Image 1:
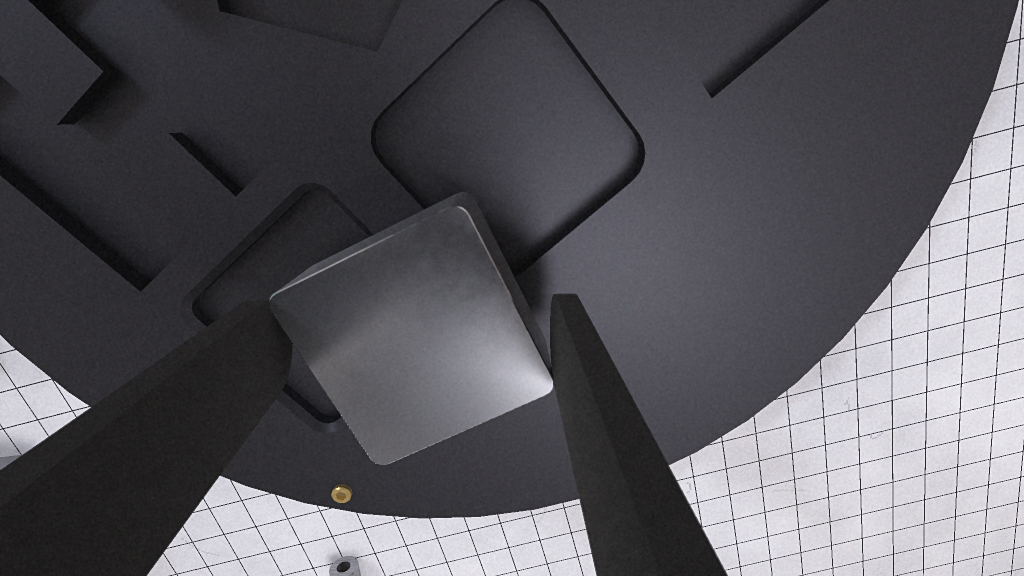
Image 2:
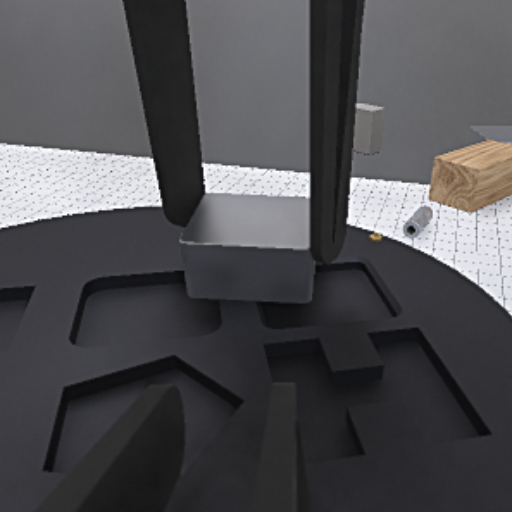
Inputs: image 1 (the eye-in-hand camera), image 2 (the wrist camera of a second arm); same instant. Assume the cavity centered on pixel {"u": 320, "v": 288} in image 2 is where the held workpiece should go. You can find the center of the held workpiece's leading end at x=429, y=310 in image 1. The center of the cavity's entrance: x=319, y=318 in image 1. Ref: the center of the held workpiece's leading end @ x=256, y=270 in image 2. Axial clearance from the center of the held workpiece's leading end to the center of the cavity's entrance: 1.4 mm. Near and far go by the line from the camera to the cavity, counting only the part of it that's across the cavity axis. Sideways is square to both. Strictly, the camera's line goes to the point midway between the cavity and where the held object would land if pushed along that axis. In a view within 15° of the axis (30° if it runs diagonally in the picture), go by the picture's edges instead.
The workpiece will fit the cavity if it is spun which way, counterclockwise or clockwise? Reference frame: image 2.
counterclockwise

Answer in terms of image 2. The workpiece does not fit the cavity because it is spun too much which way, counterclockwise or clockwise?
clockwise

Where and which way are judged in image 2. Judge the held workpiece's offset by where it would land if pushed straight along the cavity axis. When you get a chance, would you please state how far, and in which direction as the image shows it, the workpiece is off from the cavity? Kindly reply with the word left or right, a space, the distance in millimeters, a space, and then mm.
left 27 mm

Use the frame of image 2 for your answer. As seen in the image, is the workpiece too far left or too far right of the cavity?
Too far left

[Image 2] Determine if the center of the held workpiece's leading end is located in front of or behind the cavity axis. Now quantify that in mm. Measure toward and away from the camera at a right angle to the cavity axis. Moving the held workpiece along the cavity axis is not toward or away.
14 mm behind

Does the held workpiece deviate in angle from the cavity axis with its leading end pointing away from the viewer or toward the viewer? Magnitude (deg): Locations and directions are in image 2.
2° away

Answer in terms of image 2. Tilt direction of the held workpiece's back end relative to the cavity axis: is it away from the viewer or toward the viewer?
toward

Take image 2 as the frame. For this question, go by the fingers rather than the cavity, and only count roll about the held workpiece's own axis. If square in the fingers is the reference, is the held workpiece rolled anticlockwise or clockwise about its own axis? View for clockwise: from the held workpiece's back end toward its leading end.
anticlockwise

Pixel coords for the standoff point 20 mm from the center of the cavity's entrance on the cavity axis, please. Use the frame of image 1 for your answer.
x=294, y=350

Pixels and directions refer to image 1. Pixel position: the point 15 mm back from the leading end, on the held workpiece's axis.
x=421, y=331

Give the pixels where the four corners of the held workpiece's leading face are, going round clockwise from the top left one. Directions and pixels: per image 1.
x=301, y=270, x=469, y=187, x=550, y=348, x=395, y=418

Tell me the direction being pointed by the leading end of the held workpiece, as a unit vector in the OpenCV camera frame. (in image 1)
[-0.02, -0.31, 0.95]

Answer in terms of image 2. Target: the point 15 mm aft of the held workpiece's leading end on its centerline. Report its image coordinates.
x=255, y=238

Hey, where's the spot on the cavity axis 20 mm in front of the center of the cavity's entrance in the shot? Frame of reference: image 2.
x=322, y=242

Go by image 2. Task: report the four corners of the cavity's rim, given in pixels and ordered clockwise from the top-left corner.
x=251, y=265, x=362, y=256, x=400, y=313, x=268, y=327

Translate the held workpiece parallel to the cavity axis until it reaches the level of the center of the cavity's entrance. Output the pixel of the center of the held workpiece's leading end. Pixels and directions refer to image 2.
x=256, y=273

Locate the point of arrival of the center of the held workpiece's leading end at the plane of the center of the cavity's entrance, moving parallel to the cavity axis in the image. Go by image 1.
x=430, y=309

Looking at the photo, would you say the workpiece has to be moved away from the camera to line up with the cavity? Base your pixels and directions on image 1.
Yes

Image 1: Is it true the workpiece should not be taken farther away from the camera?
No
